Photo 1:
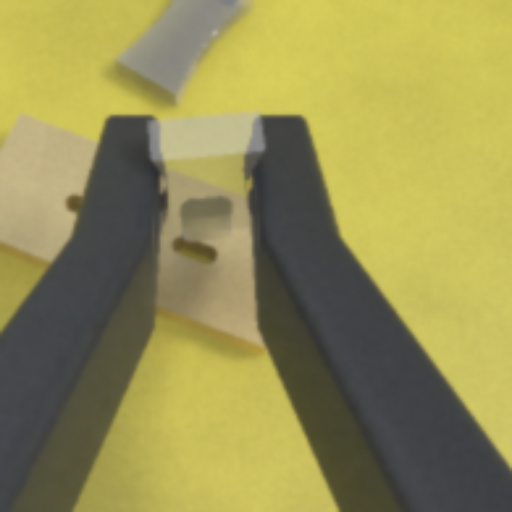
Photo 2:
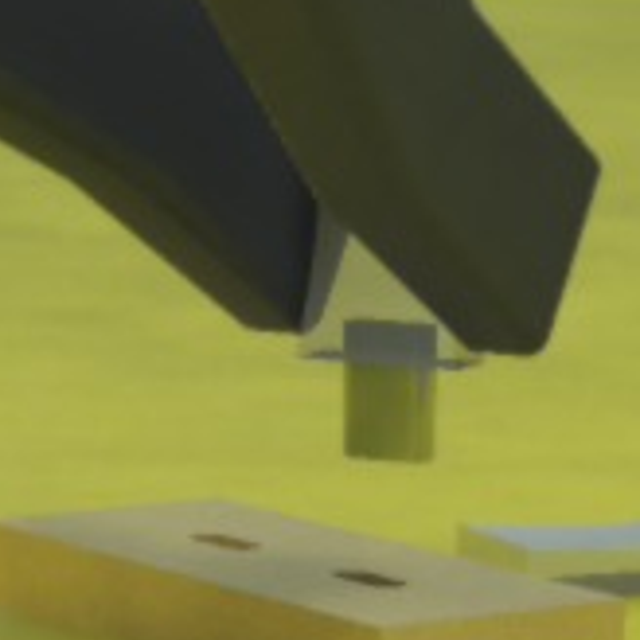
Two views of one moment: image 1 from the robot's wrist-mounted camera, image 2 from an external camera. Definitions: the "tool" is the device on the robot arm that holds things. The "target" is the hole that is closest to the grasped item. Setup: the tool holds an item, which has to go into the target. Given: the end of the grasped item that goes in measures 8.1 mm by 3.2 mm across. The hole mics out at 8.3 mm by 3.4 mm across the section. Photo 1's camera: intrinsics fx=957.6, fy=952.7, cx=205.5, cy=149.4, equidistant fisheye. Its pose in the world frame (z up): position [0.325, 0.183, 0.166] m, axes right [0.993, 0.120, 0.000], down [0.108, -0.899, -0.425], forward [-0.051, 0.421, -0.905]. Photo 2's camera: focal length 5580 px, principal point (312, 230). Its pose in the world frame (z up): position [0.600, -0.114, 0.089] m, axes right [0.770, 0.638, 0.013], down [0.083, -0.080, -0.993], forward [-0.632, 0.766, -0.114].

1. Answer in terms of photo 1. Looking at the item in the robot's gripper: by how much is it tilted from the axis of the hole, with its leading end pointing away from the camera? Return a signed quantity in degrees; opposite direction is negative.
0.0

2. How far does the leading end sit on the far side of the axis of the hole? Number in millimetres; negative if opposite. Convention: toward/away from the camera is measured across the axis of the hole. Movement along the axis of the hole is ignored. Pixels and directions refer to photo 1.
-0.5

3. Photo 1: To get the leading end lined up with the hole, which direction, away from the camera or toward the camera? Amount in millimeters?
0.5 mm away

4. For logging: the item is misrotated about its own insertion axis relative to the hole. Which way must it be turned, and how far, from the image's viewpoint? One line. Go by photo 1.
clockwise 28.0 degrees

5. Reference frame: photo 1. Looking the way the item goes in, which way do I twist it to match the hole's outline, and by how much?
Clockwise, 28.0°
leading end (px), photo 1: (206, 232)
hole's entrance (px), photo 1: (194, 249)
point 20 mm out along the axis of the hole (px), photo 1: (193, 208)
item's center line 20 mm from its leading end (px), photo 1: (206, 184)
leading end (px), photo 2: (388, 458)
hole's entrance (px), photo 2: (368, 579)
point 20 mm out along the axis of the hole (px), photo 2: (372, 337)
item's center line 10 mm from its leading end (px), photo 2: (390, 336)
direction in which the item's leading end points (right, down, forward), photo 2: [-0.01, 0.99, 0.11]
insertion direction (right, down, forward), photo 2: [-0.01, 0.99, 0.11]
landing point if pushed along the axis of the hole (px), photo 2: (386, 582)
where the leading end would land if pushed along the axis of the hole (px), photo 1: (206, 252)

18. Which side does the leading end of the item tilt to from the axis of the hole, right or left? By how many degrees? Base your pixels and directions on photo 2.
0.0 degrees
